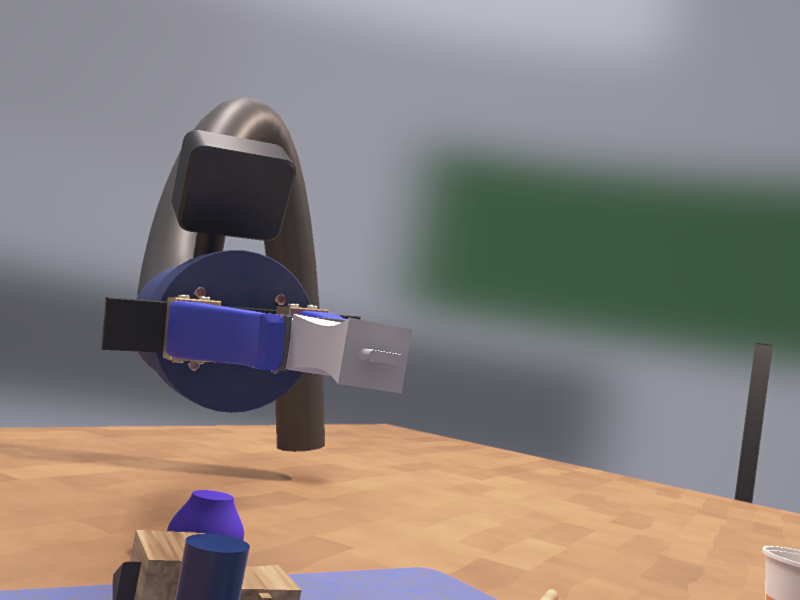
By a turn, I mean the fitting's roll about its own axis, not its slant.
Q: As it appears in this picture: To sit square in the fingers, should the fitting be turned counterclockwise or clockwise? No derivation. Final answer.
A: Counterclockwise
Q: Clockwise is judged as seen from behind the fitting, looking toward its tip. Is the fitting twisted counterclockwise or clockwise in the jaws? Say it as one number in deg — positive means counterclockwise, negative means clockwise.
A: 6
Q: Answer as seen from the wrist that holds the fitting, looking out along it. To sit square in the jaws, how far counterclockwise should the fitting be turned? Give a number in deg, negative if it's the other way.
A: -6
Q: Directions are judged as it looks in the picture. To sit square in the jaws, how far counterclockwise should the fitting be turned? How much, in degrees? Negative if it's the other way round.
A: 6
